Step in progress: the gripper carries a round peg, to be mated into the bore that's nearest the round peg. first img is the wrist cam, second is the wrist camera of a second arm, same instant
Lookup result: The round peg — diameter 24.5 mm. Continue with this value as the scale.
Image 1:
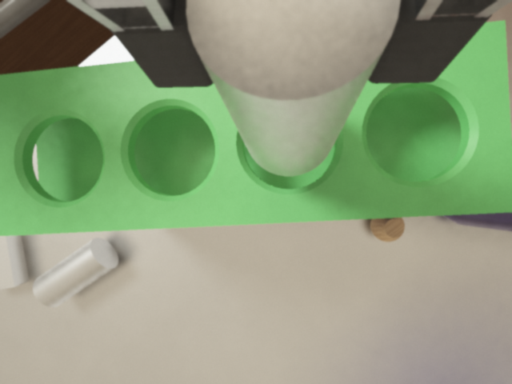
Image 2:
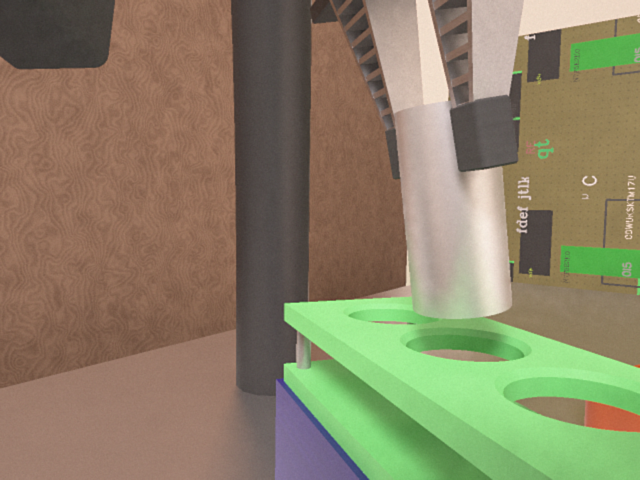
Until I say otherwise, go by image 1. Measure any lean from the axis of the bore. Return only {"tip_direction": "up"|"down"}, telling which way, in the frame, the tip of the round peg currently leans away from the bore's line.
{"tip_direction": "down"}
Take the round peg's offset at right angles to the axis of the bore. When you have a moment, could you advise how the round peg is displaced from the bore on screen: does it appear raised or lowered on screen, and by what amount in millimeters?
Raised, 1 mm
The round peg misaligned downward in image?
No
